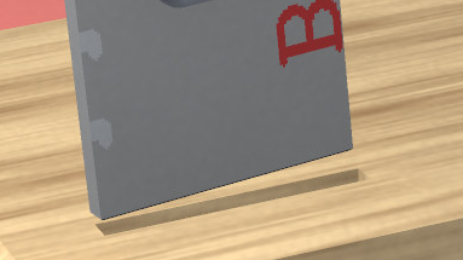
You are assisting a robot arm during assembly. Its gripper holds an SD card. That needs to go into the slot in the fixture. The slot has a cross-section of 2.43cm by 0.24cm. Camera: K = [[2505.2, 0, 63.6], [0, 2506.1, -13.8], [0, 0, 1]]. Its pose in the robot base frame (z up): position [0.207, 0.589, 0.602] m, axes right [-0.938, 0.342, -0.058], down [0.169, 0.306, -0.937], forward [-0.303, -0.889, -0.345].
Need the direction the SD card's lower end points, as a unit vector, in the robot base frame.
[-0.03, 0.08, -1.00]

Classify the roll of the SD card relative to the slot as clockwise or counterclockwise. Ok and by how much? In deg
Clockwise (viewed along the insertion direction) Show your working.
Across its lower end, its midline runs from (95, 218) to (346, 147)
Matched to the slot, that would run from (90, 214) to (353, 150)
So it's rolled about 5° counterclockwise
Answer: counterclockwise, 5°

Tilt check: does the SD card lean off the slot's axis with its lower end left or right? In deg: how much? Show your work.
Lower end at (224, 181)
10 mm back along its center line: (212, 69)
If it were straight, that would be at (219, 71)
The difference has a component of 7.4 px left
At about 12.14 px/mm, that's 7.4 / 12.14 = 0.6 mm
Its back end leans asin(0.6 / 10) = 3° that way, so its lower end points right
Answer: right, 3°

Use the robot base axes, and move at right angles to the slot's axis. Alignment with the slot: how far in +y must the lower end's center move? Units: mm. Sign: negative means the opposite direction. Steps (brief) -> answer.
Move right ≈ 0.8 mm, along [-0.92, 0.38, 0.00]
Move away from the camera ≈ 0.5 mm, along [-0.38, -0.92, 0.00]
y: 0.8 × 0.38 + 0.5 × -0.92 = -0.2 mm
Answer: -0.2

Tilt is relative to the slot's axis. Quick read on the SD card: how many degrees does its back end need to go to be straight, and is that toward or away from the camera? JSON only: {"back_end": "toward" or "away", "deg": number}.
{"back_end": "toward", "deg": 4}

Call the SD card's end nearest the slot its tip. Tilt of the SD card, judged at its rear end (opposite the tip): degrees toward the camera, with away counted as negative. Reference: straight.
-4°

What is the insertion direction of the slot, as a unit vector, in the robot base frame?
[0.00, 0.00, -1.00]
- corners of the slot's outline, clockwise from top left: (94, 224), (358, 168), (370, 178), (104, 235)
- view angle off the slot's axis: 65°
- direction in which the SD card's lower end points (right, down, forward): [0.12, 0.95, 0.28]
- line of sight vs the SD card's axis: 69°
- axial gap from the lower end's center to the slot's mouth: 2.1 mm
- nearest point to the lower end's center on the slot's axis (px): (233, 179)
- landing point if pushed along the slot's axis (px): (224, 204)
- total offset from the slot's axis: 1.0 mm
